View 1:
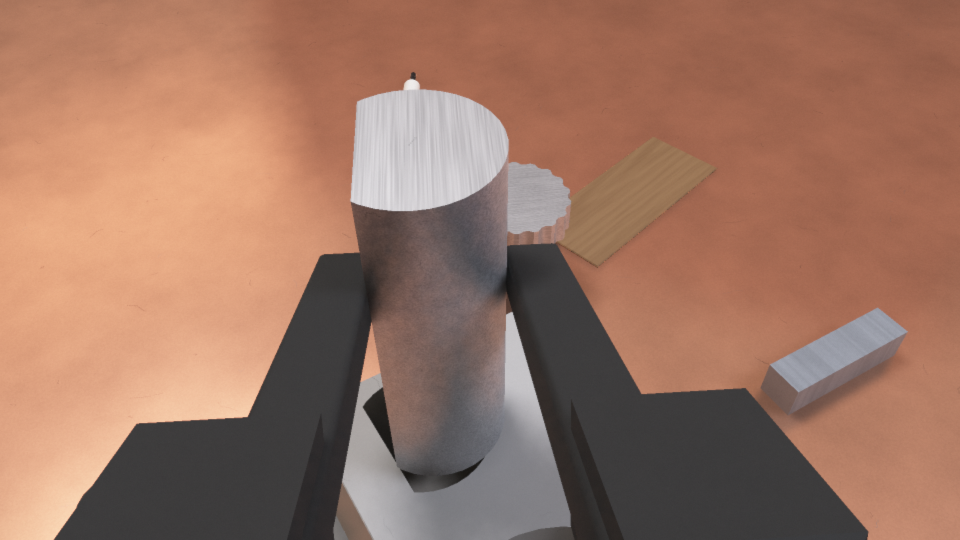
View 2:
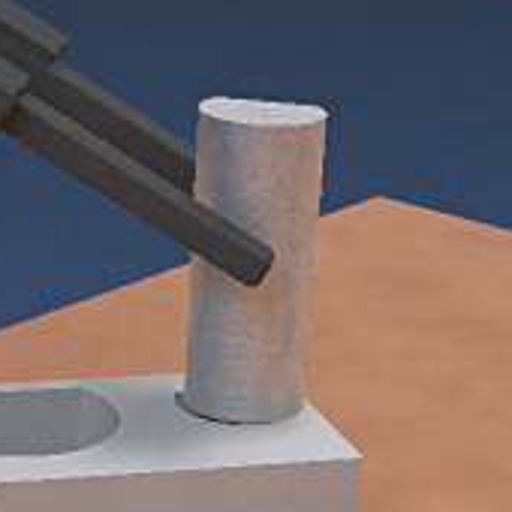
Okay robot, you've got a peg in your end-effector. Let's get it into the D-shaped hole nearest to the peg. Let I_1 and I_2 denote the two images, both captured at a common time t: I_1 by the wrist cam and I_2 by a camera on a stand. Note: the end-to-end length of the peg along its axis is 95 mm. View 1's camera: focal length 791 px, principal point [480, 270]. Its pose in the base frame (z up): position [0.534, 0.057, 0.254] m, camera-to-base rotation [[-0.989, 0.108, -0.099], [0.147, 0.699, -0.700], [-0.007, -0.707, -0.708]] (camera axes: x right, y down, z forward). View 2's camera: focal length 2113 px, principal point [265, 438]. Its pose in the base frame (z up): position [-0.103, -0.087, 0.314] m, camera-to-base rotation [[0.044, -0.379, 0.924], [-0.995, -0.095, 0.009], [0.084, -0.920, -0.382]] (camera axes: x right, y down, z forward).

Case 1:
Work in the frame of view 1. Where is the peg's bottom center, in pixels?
[436, 414]

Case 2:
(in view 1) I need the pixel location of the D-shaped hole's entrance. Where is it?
[422, 429]

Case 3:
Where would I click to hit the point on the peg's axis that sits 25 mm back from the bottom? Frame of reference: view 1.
[430, 360]

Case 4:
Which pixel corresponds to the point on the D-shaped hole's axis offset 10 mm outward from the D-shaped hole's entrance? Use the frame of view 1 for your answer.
[420, 409]

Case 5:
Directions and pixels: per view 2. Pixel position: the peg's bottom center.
[243, 400]

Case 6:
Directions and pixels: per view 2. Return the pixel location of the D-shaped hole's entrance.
[234, 401]

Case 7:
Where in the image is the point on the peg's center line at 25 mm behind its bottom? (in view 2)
[248, 327]

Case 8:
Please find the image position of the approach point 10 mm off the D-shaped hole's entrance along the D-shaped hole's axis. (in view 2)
[237, 372]

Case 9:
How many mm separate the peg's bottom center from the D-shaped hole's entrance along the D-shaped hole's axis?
2.4 mm

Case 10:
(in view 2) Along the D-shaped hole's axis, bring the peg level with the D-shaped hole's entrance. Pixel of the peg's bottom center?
[243, 407]

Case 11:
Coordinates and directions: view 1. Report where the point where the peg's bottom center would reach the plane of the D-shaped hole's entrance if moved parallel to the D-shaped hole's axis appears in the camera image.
[436, 419]

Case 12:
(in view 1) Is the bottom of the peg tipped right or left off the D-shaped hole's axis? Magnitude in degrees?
1° right

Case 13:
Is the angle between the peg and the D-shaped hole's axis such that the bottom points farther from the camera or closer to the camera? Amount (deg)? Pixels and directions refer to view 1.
1° farther

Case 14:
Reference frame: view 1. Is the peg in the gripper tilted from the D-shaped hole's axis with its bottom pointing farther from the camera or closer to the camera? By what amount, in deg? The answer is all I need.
1° farther

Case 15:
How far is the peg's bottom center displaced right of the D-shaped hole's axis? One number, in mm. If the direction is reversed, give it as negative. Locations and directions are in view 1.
4.1

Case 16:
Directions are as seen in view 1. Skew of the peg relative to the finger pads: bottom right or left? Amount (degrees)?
1° right

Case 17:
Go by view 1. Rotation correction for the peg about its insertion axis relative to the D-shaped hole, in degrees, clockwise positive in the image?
-27

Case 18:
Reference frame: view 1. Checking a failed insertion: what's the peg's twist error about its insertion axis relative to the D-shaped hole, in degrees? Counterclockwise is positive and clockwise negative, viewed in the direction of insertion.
-27°

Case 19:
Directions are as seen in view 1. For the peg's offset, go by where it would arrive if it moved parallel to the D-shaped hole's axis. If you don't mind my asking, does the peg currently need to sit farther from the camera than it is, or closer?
closer

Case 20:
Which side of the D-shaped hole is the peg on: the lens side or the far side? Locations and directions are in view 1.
the far side
